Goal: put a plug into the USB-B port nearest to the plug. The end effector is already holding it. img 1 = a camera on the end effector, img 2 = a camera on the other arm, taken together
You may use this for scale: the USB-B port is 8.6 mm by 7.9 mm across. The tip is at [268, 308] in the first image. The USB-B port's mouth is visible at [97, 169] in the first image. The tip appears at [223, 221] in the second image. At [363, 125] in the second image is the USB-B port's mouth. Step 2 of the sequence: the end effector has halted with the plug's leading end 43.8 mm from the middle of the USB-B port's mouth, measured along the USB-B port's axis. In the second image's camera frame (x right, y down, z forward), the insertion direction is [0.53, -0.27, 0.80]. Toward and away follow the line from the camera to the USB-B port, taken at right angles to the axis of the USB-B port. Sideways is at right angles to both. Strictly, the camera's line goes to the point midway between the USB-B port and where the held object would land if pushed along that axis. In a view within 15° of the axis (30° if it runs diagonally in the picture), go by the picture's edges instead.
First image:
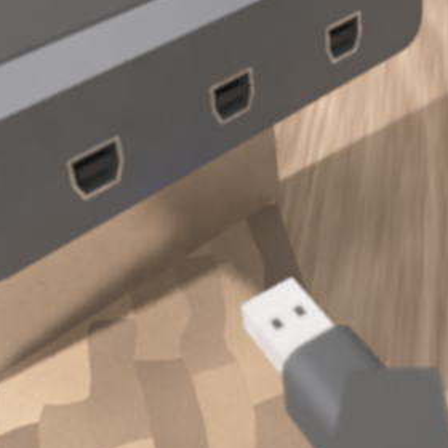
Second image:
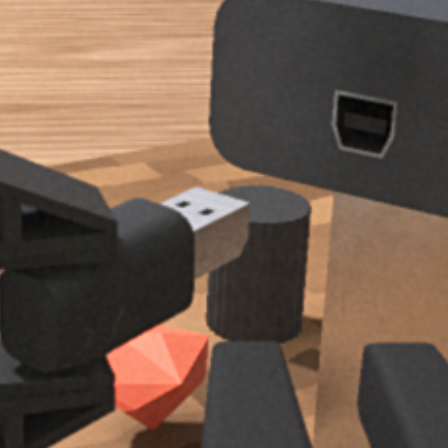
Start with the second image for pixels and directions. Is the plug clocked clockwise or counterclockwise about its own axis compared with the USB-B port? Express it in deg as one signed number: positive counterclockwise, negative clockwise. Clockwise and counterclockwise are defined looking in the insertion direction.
+1

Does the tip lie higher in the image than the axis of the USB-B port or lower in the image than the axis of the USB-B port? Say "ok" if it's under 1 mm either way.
ok
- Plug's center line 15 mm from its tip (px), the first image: [329, 383]
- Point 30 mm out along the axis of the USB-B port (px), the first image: [207, 258]
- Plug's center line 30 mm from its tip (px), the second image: [55, 306]
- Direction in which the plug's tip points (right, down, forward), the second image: [0.66, -0.27, 0.70]
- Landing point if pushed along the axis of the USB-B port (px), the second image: [363, 124]
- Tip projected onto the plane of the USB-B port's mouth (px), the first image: [97, 169]

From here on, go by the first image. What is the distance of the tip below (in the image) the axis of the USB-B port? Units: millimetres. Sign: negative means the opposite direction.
0.0
